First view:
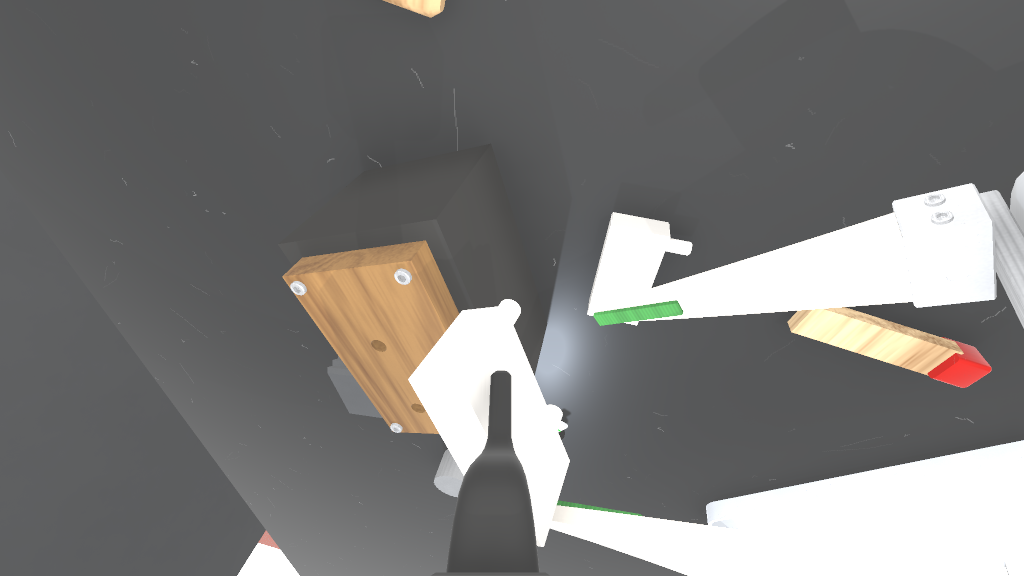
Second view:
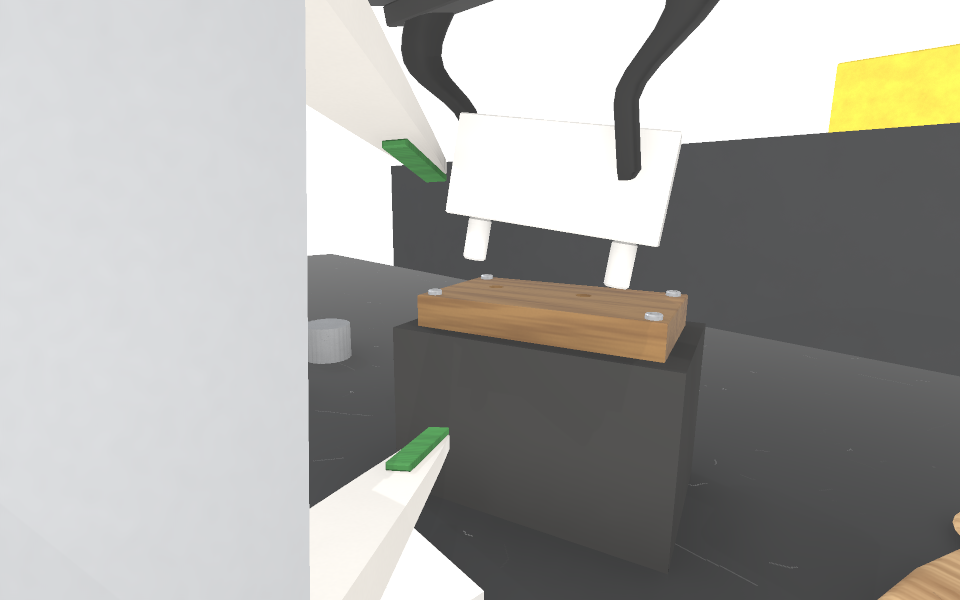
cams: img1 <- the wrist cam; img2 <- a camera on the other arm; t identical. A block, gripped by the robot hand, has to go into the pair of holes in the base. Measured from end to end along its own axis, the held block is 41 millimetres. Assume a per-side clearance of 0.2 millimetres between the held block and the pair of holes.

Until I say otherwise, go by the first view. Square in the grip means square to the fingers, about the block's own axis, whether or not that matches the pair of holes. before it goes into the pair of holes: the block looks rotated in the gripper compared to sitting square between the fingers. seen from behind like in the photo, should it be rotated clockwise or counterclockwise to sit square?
clockwise
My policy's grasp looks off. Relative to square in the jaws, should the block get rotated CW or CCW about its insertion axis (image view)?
CW
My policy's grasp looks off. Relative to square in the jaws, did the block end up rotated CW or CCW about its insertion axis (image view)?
CCW
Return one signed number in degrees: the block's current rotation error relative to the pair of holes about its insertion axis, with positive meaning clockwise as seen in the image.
-6
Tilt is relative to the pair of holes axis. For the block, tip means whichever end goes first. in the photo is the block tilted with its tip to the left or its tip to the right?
right
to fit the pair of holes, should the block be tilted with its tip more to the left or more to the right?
left
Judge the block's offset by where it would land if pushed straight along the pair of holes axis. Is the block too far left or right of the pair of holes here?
right
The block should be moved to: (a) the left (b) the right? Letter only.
a
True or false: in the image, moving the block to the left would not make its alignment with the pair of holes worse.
True
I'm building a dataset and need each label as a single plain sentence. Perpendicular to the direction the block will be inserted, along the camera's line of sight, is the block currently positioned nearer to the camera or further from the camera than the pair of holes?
It is positioned nearer to the camera.
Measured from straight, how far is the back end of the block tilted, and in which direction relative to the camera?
2°, toward the camera
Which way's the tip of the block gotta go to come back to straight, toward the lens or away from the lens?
Toward
